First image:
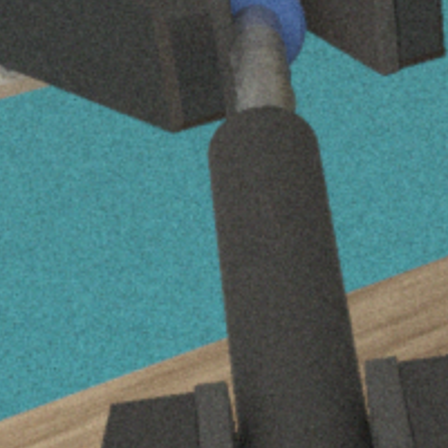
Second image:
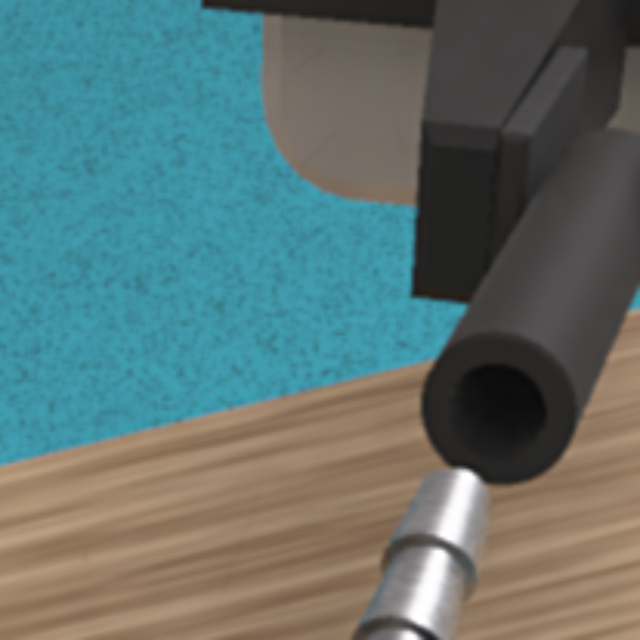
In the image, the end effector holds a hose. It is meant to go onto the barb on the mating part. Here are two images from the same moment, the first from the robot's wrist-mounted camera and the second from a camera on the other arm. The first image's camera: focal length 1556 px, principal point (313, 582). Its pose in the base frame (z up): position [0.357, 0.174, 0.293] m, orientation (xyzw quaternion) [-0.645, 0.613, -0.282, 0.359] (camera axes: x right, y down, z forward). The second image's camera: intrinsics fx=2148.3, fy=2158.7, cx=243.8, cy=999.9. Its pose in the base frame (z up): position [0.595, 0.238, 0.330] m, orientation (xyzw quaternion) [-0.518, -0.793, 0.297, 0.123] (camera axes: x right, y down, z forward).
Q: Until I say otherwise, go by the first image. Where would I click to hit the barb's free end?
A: (270, 128)
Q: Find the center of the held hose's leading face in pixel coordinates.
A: (263, 151)
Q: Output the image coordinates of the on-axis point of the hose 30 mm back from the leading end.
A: (297, 388)
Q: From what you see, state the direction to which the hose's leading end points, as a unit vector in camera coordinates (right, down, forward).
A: [-0.11, -0.79, 0.61]
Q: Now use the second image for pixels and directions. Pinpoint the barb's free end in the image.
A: (454, 499)
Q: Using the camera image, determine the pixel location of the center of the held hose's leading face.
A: (497, 412)
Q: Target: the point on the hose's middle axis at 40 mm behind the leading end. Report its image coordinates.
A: (598, 217)
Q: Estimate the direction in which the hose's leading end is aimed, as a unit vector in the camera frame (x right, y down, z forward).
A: [-0.29, 0.58, -0.76]
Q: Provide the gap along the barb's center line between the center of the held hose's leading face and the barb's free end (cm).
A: 0.8 cm
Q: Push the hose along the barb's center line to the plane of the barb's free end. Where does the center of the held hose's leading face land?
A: (470, 489)
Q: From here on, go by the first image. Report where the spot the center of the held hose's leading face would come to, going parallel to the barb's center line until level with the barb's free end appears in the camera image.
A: (259, 120)
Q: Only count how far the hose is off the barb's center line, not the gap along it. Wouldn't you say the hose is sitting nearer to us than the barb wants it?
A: Yes
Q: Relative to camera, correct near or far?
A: Far
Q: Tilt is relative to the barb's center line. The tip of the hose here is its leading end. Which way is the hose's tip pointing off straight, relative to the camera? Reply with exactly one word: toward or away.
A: toward
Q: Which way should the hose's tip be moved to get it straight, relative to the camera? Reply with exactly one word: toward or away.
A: away
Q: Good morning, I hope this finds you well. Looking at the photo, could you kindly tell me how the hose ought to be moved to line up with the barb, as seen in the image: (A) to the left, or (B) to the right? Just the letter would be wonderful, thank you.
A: B
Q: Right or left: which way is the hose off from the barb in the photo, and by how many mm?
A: Left, 1 mm
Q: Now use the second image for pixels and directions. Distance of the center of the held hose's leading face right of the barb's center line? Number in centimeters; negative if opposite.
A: 0.1
